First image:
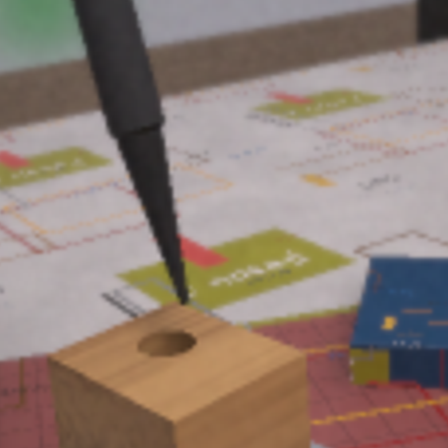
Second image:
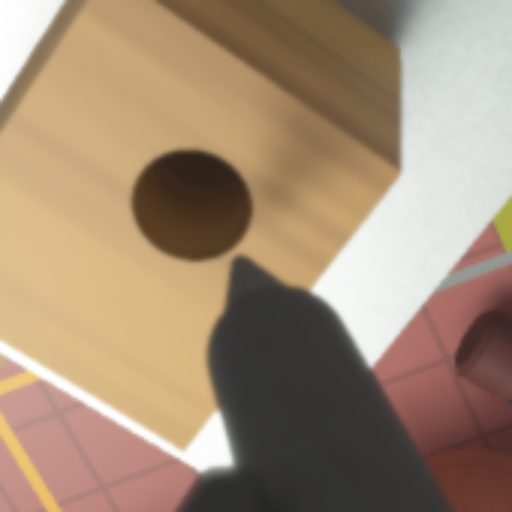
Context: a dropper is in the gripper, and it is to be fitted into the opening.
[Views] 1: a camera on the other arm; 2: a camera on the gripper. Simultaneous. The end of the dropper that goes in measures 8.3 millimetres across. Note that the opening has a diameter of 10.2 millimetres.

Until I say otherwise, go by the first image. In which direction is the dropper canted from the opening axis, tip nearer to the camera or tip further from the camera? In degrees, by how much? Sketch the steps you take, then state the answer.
If it were straight, the dropper would be seen about 67° from end-on
It's seen about 79° from end-on
Its rear end leans 79 - 67 = 12° further from the camera, so its tip points nearer to the camera
Final answer: Nearer, 12 degrees
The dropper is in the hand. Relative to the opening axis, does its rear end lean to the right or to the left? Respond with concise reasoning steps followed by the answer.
Tip at (185, 303)
30 mm back along its center line: (138, 134)
If it were straight, that would be at (169, 133)
The difference has a component of 31.0 px to the left
At about 6.02 px/mm, that's 31.0 / 6.02 = 5.1 mm
Its rear end leans asin(5.1 / 30) = 10° that way, so its tip points to the right
Final answer: Left
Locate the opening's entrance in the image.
(166, 343)
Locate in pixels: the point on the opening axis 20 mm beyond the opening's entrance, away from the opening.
(155, 232)
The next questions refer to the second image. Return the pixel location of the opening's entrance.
(192, 206)
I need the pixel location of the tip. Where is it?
(241, 264)
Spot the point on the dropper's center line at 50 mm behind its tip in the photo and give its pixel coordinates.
(313, 437)
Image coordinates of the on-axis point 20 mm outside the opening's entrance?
(169, 311)
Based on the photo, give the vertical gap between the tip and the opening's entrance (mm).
5.4 mm
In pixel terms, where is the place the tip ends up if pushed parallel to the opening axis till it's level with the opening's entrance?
(245, 236)
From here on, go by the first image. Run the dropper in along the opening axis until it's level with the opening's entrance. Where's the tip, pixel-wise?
(187, 332)
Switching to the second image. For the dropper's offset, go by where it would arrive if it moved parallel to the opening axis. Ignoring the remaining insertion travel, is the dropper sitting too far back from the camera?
Yes.
